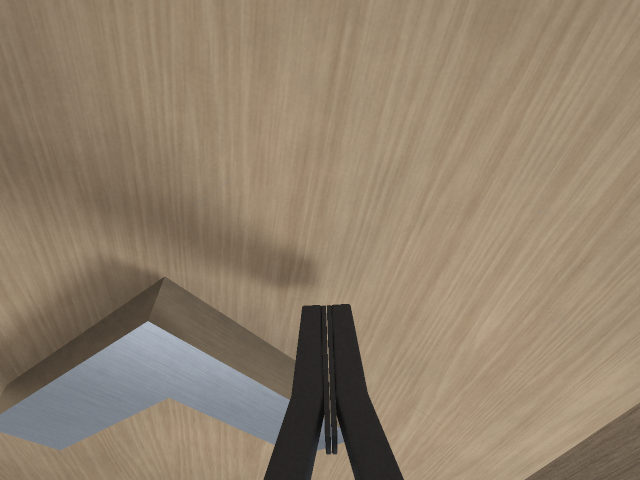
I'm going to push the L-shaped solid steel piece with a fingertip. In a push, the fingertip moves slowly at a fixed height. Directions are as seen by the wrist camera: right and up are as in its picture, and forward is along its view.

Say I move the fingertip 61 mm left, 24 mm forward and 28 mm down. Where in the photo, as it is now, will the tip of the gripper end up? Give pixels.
(144, 387)

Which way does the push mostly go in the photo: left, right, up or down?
left

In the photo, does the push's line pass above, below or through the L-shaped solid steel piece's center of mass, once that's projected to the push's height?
Above it

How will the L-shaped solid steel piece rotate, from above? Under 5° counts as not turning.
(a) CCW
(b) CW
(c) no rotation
a
